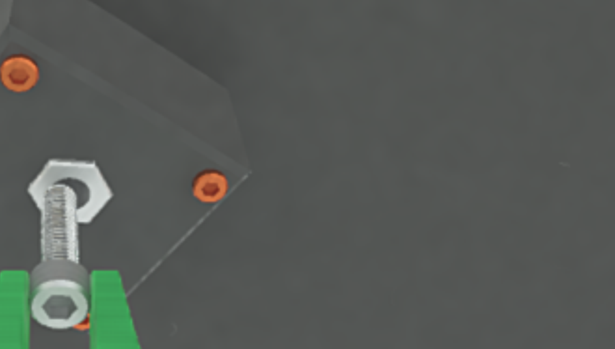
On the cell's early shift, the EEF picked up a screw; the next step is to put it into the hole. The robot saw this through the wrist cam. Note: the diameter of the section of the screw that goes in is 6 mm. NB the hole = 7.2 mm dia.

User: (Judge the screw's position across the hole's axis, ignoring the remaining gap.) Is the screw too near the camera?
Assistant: No
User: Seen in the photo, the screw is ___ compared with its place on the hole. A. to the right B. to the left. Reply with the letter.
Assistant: B
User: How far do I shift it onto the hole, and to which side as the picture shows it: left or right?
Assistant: 1.8 mm to the right
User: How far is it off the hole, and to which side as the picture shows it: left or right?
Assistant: 1.8 mm to the left
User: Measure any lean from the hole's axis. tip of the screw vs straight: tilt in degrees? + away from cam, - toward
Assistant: +4°
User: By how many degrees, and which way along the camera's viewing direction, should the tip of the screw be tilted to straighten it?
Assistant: 4° toward the camera
